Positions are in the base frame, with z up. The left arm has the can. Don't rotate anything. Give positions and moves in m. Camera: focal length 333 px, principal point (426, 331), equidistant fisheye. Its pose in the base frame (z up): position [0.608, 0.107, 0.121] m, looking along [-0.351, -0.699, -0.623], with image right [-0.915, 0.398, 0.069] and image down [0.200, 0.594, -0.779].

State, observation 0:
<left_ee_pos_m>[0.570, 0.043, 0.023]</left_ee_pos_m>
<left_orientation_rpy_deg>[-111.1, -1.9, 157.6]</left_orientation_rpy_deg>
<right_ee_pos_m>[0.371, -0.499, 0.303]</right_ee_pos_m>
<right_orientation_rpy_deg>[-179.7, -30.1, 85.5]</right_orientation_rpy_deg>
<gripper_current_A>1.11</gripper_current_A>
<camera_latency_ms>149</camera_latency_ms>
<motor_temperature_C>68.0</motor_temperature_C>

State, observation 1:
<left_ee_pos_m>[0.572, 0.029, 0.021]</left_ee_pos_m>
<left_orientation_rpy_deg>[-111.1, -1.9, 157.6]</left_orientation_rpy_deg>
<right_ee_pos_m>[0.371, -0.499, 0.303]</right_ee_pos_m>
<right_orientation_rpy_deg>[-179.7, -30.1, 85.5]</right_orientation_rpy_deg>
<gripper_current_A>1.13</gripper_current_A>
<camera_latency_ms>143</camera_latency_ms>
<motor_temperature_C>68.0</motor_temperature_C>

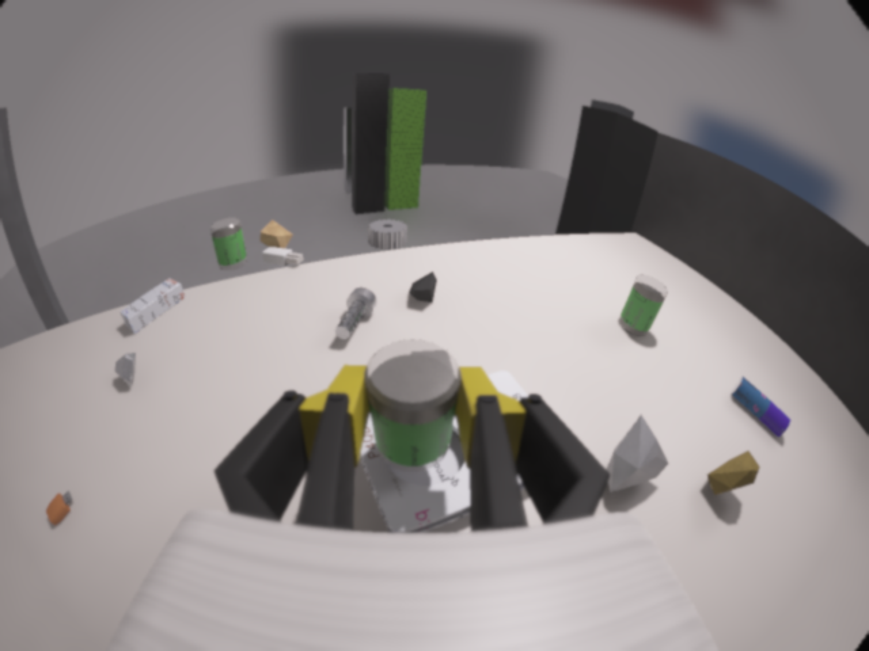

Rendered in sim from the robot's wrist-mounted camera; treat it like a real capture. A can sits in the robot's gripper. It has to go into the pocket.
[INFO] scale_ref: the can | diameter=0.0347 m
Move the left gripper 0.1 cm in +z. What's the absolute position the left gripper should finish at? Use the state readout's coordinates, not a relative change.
[0.572, 0.029, 0.022]

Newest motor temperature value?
68.0 C

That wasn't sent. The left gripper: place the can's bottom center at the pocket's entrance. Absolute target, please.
[0.565, 0.029, 0.011]
